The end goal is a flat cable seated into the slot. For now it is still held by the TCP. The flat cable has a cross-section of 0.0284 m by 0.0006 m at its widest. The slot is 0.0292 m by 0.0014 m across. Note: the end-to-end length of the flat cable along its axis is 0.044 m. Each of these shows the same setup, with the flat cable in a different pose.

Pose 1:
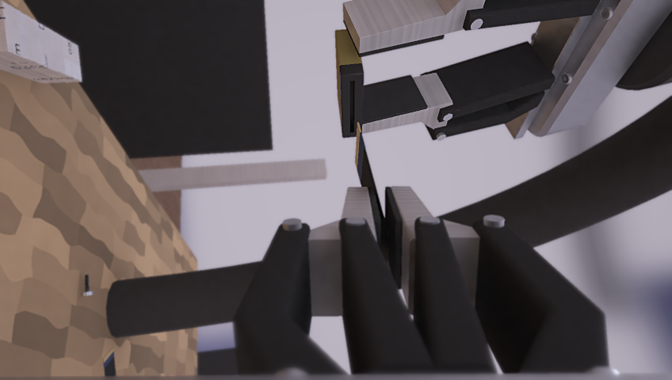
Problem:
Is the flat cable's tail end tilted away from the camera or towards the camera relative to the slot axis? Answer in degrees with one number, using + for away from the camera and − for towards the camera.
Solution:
+7
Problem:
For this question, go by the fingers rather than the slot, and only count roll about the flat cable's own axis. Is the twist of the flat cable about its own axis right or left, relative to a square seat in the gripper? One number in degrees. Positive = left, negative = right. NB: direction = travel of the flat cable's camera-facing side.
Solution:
-1
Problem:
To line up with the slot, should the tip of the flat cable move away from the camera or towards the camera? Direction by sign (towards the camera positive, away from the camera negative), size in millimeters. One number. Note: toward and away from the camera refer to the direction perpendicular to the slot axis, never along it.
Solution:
+0.3

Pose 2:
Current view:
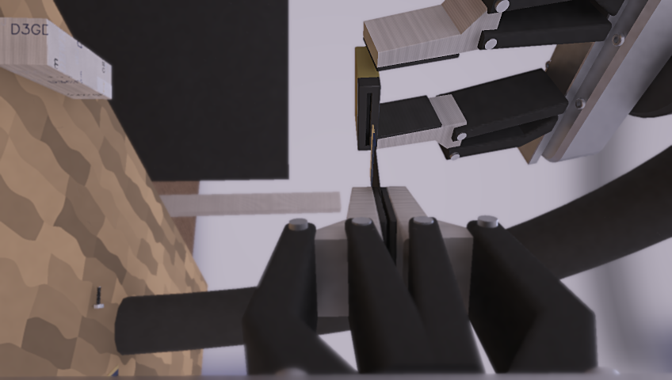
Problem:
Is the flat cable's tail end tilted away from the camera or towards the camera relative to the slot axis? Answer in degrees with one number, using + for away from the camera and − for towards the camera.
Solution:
0
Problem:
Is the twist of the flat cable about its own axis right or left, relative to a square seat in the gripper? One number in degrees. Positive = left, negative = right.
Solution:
0
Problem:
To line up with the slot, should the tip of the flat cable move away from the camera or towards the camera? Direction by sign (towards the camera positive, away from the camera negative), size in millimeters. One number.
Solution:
0.0

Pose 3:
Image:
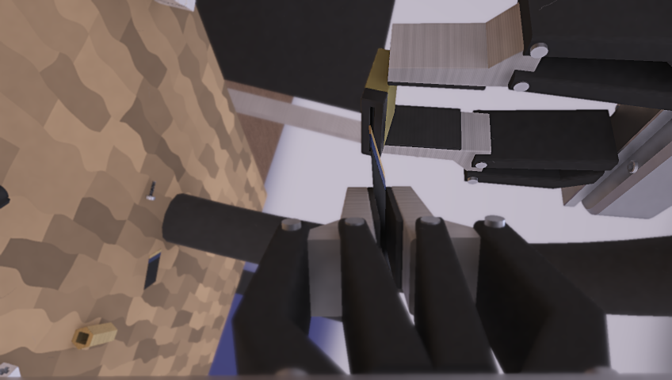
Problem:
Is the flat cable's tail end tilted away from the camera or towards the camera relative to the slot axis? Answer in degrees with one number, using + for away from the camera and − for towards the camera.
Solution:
-12
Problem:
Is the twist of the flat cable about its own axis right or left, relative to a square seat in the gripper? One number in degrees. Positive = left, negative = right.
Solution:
+14
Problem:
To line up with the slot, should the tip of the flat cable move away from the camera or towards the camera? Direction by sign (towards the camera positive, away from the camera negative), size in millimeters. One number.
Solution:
+3.8

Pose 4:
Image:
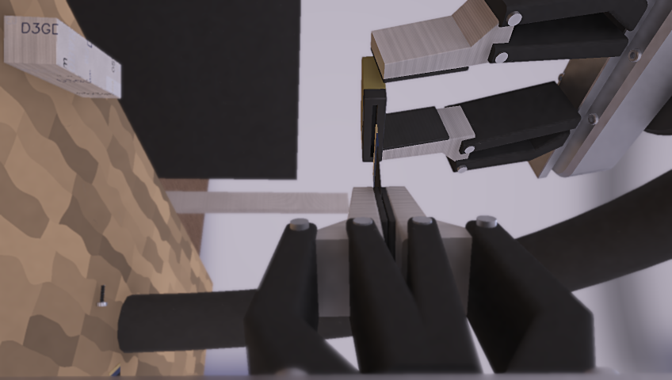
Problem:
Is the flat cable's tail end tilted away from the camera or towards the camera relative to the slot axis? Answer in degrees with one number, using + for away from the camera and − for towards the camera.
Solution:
0
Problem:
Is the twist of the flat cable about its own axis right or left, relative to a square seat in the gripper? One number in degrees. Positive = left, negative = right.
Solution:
0
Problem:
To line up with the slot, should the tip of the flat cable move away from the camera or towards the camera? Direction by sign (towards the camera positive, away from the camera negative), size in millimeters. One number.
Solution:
0.0

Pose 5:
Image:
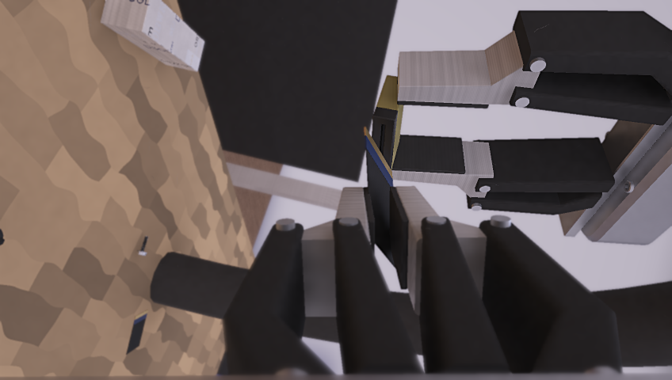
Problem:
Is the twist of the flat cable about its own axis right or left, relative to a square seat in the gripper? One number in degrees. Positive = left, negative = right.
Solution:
+23
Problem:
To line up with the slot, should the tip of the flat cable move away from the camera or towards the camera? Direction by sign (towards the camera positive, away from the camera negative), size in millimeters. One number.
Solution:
-4.7

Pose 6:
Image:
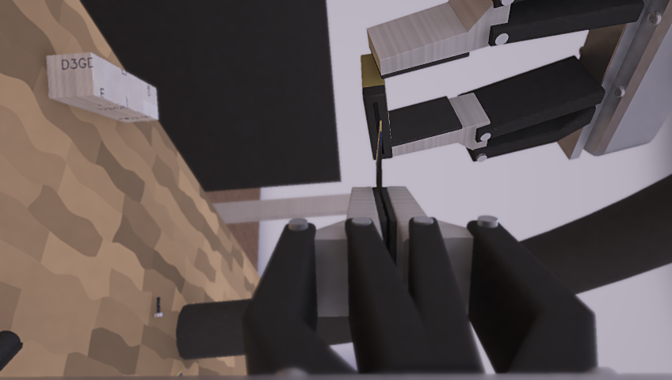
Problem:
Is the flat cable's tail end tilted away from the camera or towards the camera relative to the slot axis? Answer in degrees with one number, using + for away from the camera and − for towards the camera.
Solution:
+10
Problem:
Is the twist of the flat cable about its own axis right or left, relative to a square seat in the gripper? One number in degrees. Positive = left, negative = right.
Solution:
0
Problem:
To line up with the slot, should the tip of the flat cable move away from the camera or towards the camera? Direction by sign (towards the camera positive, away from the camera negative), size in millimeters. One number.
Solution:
-3.6

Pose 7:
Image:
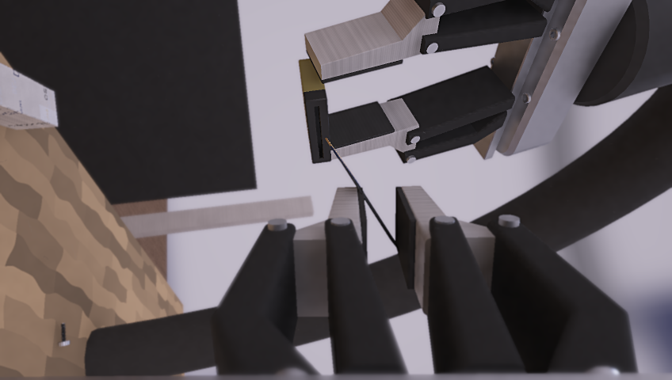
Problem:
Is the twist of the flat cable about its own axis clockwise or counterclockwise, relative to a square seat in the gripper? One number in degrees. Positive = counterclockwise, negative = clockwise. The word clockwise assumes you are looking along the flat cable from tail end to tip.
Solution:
+21
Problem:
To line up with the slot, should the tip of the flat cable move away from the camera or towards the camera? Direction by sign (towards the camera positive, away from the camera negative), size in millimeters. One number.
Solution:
0.0

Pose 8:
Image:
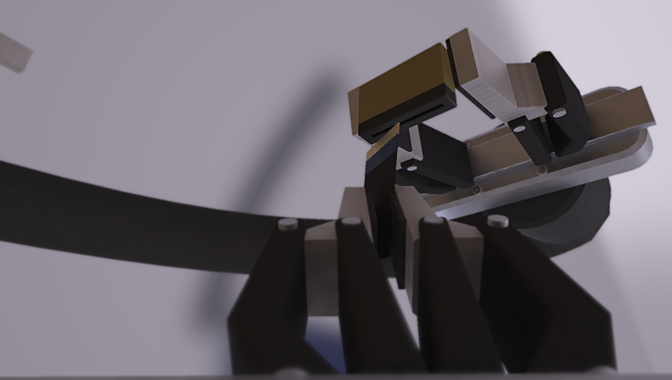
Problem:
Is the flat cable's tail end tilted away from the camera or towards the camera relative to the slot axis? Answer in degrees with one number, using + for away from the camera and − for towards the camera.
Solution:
+10
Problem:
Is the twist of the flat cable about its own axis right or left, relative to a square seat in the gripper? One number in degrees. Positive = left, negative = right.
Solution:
-19
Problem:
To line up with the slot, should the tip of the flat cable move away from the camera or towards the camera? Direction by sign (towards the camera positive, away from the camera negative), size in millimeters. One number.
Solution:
+4.7
